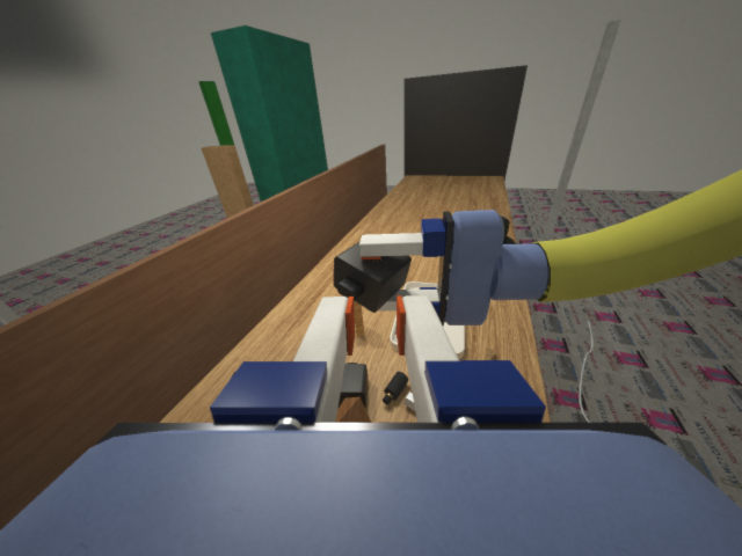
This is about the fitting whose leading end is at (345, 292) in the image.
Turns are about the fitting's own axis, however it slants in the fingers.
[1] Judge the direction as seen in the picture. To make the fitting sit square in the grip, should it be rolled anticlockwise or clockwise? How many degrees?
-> Anticlockwise, 14 deg
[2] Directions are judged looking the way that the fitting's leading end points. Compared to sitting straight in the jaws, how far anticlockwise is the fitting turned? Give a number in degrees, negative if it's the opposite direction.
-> 14
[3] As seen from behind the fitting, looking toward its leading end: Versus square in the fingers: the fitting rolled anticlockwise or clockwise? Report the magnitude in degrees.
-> Anticlockwise, 14 deg
